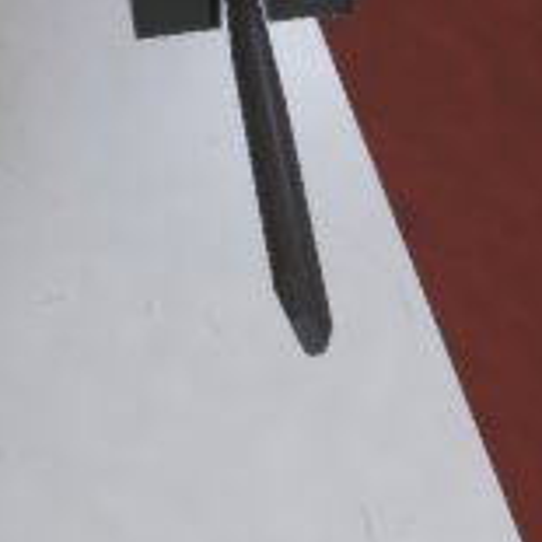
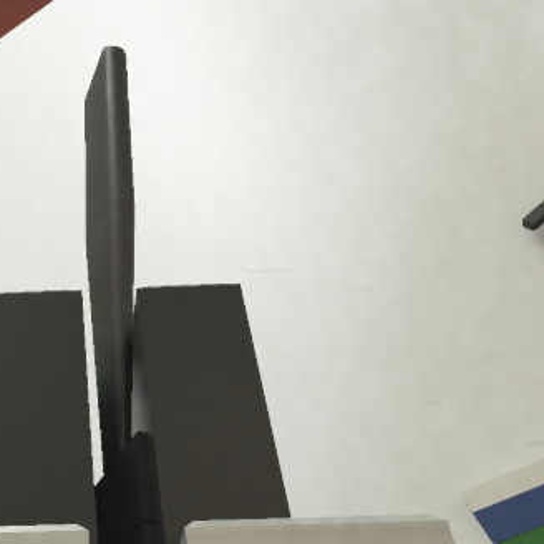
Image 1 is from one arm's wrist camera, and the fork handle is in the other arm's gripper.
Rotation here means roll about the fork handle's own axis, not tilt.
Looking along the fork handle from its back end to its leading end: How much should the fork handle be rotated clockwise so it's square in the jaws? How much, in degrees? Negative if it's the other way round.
-16.9
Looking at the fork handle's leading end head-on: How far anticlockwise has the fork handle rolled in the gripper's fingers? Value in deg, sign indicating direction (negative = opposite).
16.9
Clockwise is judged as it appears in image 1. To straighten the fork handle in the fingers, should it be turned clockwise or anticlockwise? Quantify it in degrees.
clockwise, 16.9°
